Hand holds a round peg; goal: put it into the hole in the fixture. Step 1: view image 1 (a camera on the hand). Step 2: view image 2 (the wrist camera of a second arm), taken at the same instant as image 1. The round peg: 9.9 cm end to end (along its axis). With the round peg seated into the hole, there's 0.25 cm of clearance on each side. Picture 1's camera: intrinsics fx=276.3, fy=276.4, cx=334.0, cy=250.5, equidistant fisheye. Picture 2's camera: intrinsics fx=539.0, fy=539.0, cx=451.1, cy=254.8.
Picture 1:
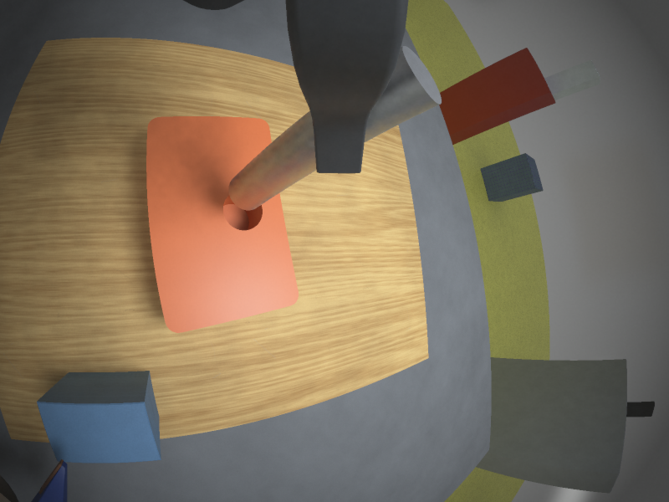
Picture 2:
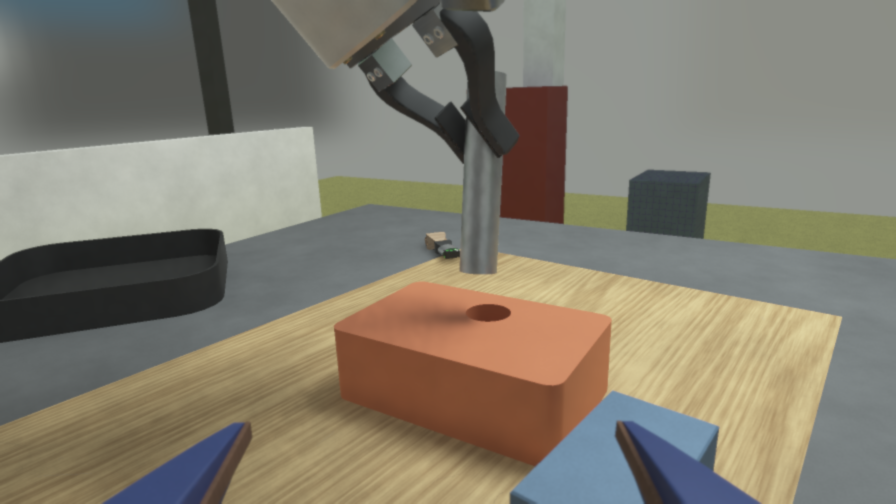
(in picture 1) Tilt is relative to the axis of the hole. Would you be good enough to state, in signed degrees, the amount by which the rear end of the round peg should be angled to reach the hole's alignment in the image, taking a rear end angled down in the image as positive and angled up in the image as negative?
+4°
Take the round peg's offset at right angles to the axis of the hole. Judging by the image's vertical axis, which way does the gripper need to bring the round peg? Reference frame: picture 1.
Down
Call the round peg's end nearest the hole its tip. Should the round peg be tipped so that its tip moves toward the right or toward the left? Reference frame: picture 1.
Its tip should move toward the right.
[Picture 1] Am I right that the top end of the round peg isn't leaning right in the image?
No
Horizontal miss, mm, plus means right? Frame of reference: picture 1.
-5.8 mm
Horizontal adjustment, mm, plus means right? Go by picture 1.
5.8 mm
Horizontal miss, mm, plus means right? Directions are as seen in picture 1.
-5.8 mm
